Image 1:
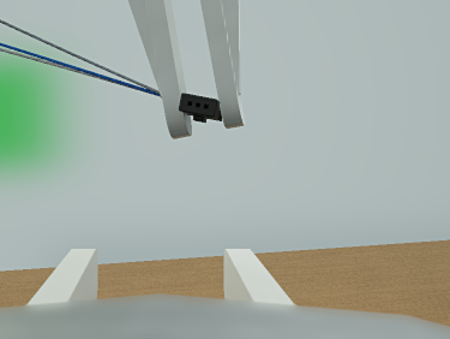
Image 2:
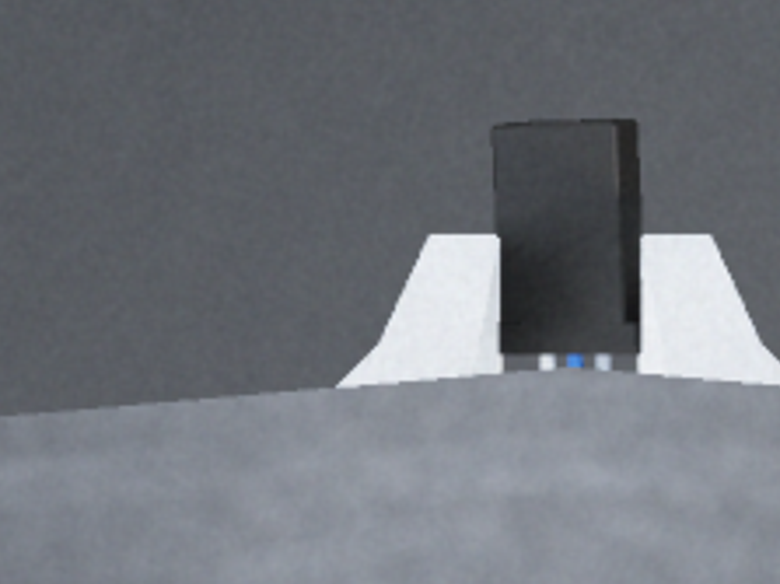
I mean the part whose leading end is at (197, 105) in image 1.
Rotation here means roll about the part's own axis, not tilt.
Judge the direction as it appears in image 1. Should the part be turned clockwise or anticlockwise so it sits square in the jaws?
Anticlockwise

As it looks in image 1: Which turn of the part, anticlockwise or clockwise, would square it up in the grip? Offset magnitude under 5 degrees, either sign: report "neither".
Anticlockwise

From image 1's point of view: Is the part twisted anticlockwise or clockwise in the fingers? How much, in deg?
Clockwise, 21.9 degrees

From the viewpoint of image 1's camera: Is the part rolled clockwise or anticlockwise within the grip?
Clockwise
